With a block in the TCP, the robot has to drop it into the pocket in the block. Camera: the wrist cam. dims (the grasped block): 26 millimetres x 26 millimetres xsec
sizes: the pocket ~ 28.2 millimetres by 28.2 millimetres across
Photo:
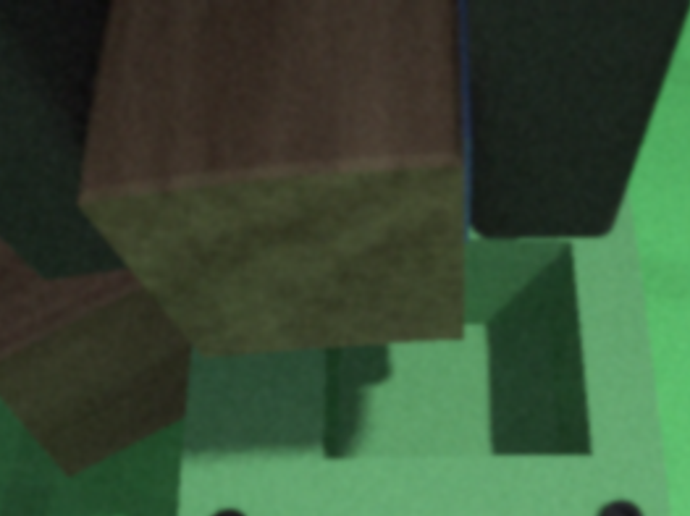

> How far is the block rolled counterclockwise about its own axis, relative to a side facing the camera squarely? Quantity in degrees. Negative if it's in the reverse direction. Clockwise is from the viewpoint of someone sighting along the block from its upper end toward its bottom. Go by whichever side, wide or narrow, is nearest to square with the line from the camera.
-14.8
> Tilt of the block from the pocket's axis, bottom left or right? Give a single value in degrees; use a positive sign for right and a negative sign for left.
3.7
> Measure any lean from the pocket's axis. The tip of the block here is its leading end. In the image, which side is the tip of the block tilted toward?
Right
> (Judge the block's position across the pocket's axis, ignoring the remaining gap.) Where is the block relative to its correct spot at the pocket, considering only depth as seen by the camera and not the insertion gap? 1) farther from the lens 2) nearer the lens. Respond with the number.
1
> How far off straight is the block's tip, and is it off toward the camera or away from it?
10.7°, away from the camera
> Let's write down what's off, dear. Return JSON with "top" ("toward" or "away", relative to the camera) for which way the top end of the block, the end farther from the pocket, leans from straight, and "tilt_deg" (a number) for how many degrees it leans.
{"top": "toward", "tilt_deg": 10.7}
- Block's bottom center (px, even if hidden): (333, 233)
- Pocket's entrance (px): (455, 340)
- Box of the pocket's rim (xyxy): [322, 240, 592, 459]
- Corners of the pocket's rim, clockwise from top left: (330, 240), (572, 240), (592, 455), (322, 459)
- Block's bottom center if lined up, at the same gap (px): (460, 286)
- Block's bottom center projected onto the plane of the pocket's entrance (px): (338, 289)
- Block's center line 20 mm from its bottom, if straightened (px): (320, 97)
